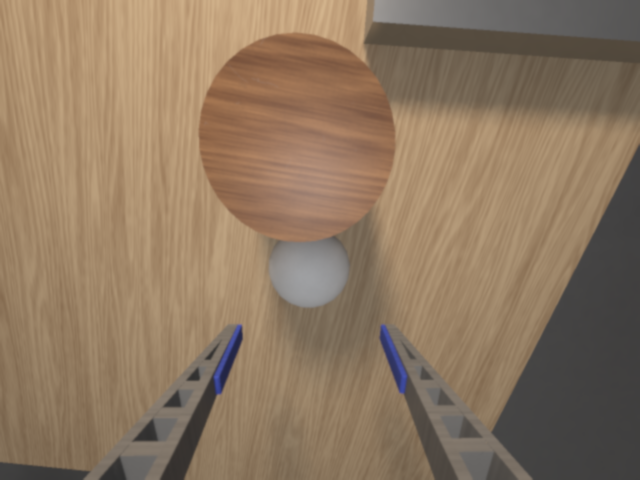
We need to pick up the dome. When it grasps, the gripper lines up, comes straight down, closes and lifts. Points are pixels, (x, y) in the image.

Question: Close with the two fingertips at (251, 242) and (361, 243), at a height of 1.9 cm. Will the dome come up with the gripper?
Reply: No
